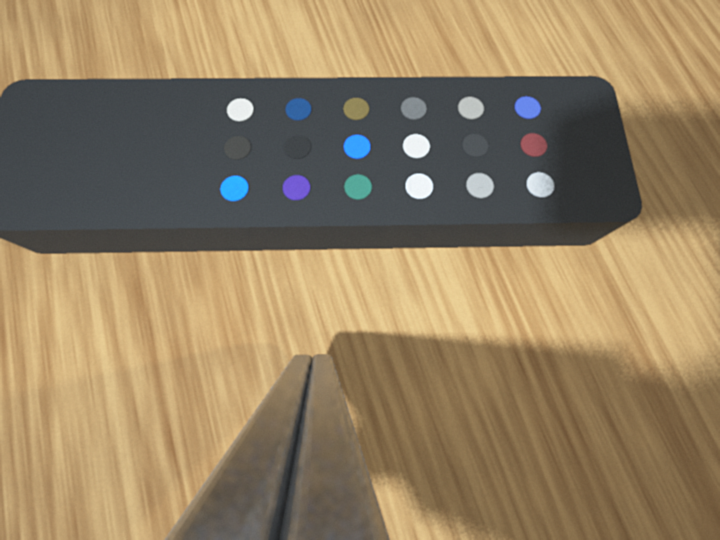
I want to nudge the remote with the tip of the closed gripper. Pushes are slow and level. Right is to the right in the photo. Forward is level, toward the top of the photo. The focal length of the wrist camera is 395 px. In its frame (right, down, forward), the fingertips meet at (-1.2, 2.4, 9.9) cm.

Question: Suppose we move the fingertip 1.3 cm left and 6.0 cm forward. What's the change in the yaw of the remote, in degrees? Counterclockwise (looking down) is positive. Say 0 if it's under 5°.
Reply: -17

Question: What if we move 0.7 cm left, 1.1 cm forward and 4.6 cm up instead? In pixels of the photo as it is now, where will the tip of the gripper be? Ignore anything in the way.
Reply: (236, 272)

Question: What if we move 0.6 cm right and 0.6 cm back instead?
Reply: (337, 389)

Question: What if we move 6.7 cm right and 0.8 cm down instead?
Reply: (562, 366)

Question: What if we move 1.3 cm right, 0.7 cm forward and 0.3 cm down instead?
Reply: (364, 336)
